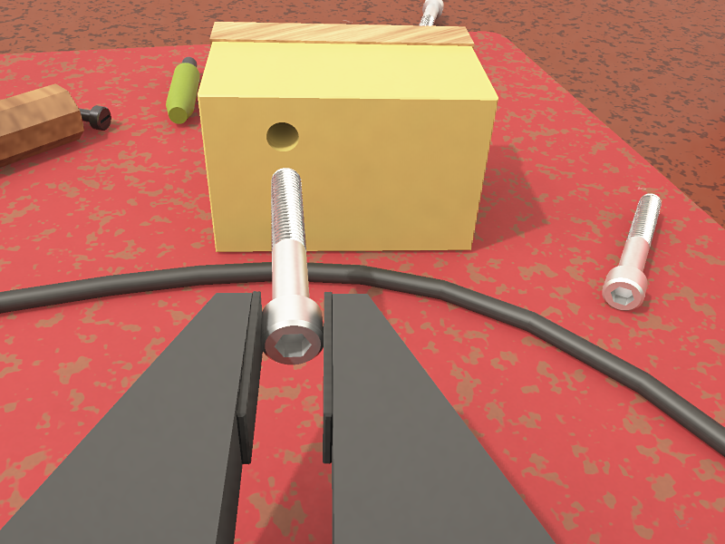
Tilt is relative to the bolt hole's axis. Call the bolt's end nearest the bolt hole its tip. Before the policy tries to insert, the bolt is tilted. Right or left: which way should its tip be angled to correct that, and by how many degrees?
Right, 2 degrees
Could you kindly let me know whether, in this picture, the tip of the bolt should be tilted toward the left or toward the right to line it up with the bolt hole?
The tip should be tilted toward the right.
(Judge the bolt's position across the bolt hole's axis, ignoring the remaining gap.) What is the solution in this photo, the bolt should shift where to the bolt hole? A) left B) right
A
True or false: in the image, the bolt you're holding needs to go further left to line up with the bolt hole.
True
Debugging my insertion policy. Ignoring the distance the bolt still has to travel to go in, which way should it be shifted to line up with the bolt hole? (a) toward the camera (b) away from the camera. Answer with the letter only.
b
